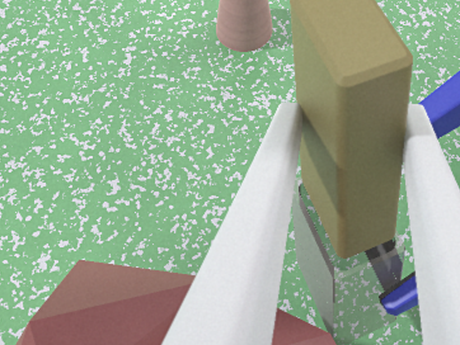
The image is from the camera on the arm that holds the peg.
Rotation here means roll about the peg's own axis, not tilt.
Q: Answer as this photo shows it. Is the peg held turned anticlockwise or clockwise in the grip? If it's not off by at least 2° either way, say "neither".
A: anticlockwise

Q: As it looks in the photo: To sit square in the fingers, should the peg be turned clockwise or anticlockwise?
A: clockwise

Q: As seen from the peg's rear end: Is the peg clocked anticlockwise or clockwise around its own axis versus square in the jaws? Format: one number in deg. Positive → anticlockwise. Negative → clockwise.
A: 25.3
